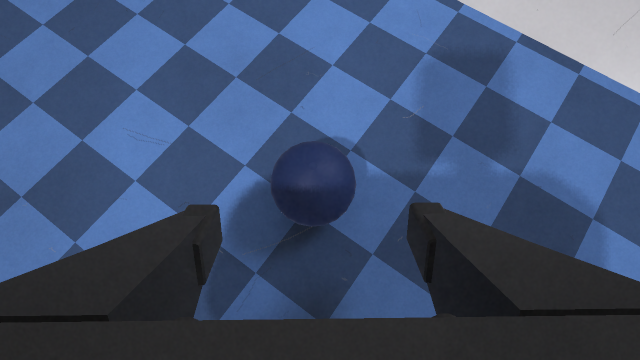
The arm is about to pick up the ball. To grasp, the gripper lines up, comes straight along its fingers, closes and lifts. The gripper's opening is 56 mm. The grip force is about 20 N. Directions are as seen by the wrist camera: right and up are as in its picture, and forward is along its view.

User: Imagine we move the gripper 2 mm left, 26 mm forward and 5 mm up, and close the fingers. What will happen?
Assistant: It's held firmly, and lifts cleanly.

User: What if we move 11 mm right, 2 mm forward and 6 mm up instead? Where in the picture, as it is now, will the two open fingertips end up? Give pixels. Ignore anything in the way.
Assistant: [260, 202] and [443, 201]

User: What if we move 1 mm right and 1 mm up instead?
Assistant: [225, 219] and [411, 218]
